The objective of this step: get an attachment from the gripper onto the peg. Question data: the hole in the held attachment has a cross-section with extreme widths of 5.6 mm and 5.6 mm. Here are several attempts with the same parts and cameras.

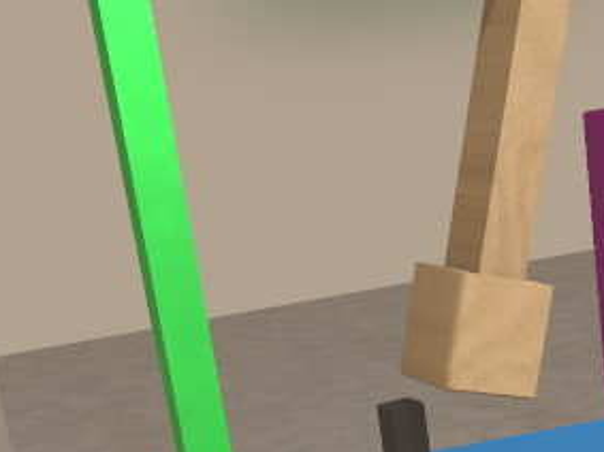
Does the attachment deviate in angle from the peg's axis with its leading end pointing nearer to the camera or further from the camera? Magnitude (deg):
6° nearer

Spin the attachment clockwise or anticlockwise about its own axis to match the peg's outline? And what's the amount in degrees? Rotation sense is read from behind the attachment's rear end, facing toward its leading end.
0°

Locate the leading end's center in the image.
[466, 386]

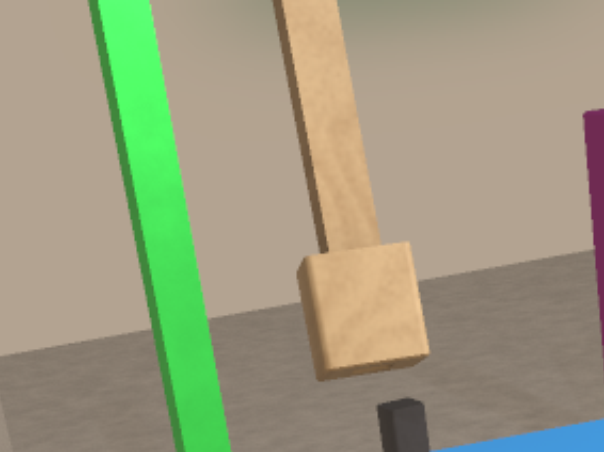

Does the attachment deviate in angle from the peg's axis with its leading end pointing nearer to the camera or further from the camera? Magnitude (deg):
16° nearer

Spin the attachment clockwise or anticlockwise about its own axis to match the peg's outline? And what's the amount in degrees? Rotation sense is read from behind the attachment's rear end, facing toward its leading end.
15° anticlockwise

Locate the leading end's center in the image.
[372, 369]

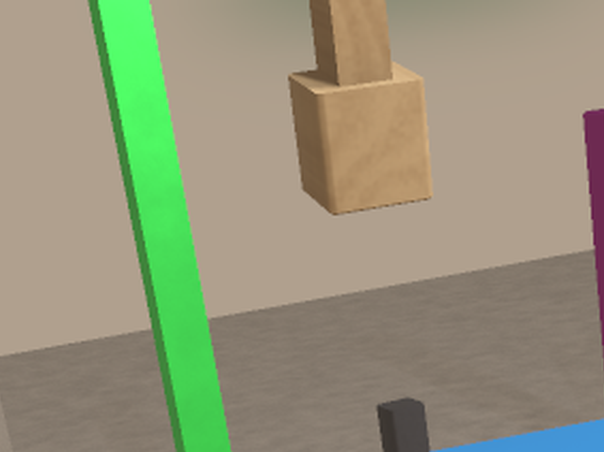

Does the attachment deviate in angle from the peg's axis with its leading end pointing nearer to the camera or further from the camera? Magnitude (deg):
10° further

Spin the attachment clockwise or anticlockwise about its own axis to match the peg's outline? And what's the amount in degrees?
8° anticlockwise

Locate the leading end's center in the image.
[366, 194]

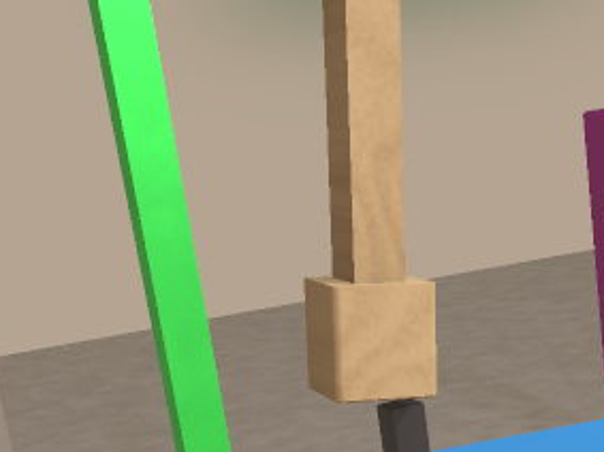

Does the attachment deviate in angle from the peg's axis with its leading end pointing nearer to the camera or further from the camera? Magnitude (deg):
3° nearer

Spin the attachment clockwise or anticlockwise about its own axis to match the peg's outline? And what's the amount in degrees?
7° anticlockwise

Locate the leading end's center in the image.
[371, 392]

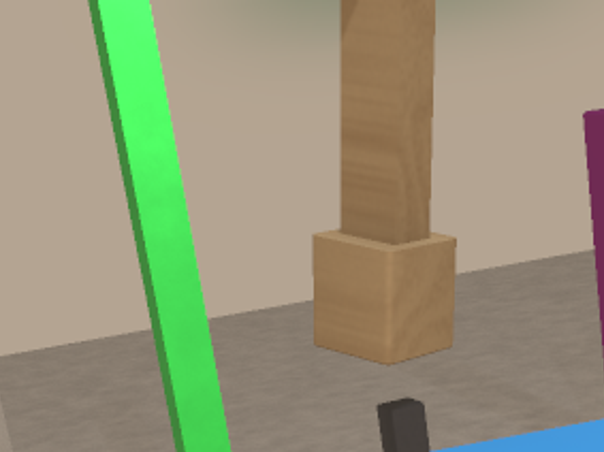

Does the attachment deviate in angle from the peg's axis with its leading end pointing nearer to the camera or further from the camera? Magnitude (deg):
5° further

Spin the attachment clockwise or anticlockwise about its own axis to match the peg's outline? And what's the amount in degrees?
23° clockwise

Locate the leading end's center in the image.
[383, 346]

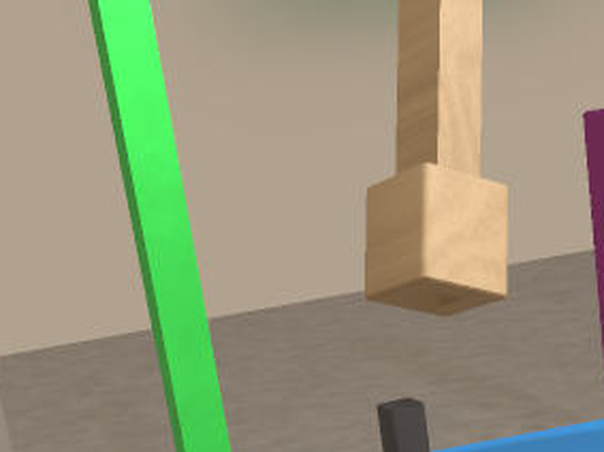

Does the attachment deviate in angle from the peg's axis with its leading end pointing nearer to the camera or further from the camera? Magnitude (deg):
24° nearer

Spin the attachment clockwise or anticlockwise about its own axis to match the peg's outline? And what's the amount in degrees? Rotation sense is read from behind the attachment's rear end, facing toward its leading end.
10° clockwise

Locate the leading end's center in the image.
[435, 298]

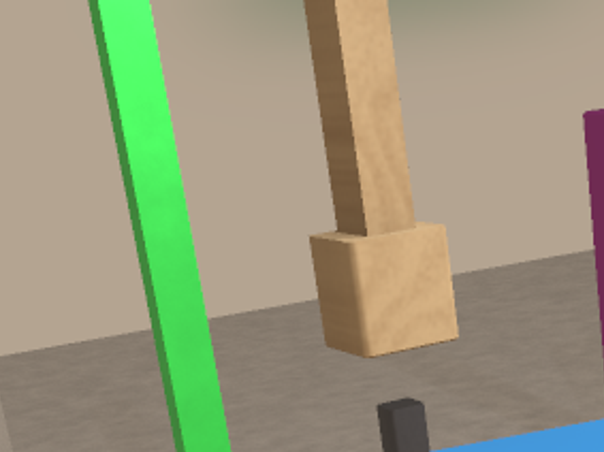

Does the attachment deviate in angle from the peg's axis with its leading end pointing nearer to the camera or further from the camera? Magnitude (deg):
0°

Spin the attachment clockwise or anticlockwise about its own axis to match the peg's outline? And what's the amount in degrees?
0°

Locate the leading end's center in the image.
[391, 343]

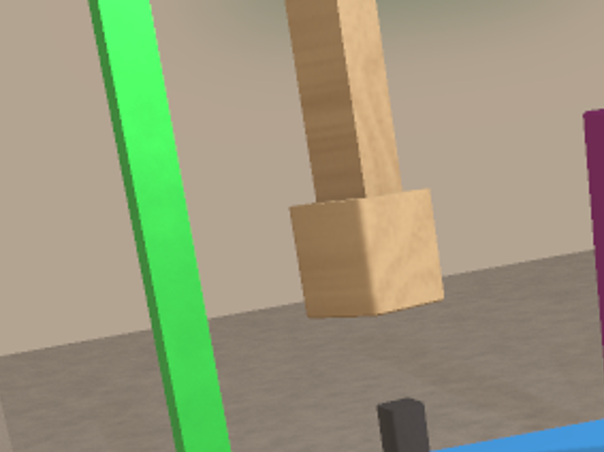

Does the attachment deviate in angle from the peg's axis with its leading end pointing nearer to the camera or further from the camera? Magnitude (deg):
4° nearer

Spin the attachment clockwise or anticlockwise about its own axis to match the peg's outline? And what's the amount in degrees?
20° clockwise

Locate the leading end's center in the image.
[376, 309]
